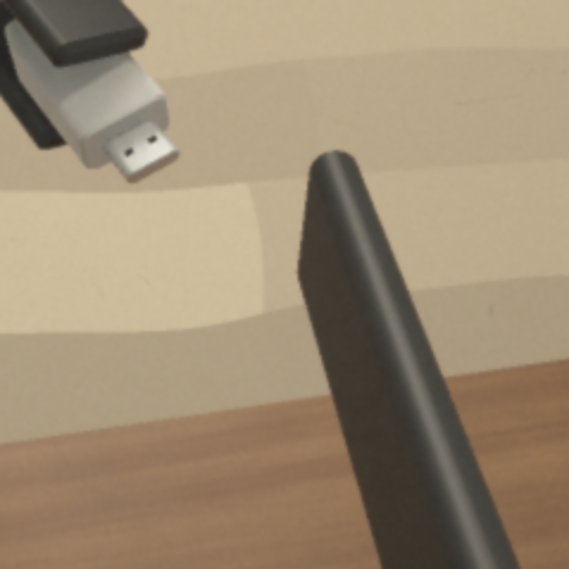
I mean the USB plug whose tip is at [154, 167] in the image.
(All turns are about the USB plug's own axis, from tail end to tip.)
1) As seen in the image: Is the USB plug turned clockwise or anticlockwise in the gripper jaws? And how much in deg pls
19.6 degrees anticlockwise
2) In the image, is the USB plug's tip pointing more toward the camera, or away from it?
Toward
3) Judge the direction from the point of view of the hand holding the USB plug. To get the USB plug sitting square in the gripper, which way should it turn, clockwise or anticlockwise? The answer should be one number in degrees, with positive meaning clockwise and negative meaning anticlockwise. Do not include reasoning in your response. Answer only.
-19.6
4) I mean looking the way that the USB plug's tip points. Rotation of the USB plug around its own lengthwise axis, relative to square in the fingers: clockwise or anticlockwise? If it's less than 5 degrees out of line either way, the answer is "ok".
Clockwise
